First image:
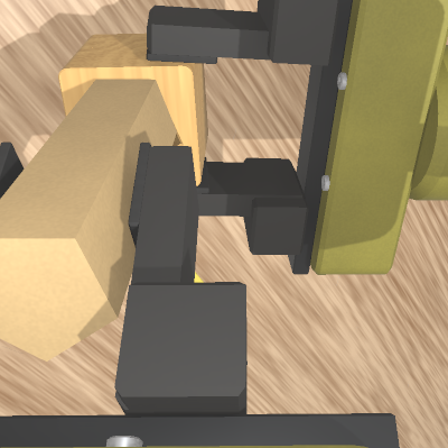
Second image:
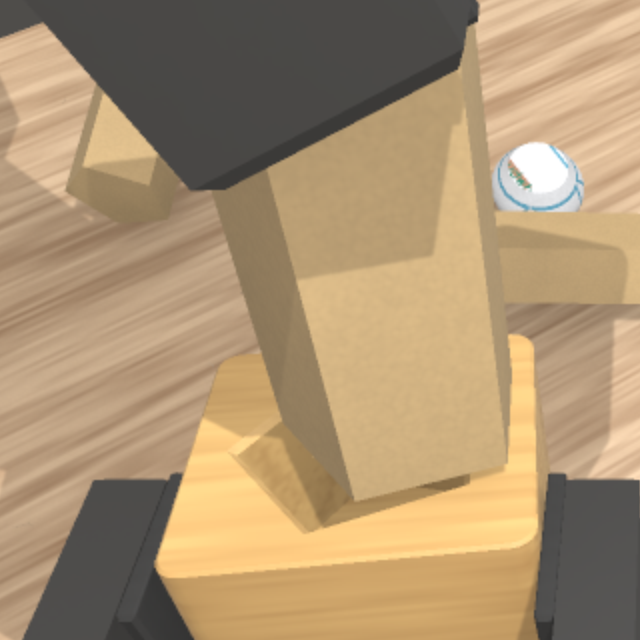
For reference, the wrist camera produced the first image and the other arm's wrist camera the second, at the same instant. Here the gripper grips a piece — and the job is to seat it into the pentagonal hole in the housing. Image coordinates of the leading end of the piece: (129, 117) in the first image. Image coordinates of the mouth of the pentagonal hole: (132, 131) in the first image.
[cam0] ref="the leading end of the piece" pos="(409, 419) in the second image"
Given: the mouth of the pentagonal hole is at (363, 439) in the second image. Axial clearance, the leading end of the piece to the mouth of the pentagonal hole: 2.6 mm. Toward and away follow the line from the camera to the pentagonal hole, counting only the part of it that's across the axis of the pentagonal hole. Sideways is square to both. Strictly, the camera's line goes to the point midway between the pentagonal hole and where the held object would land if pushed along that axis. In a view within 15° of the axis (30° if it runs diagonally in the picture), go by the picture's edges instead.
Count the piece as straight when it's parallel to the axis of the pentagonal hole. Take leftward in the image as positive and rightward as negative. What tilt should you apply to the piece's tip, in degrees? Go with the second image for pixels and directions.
-2°
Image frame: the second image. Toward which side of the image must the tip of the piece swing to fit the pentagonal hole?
Right
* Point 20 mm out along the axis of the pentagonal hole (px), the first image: (118, 164)
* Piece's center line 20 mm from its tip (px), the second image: (377, 260)
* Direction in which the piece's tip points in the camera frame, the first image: [-0.01, -0.44, 0.90]
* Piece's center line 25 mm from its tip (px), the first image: (109, 155)
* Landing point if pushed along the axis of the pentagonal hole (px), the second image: (414, 437)
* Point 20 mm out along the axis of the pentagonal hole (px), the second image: (317, 287)
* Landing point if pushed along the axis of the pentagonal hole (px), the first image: (131, 113)
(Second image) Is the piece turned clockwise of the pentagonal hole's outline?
Yes.
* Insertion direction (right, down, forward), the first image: [-0.01, -0.48, 0.88]
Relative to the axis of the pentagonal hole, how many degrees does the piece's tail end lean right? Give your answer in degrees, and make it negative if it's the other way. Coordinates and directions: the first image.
-1
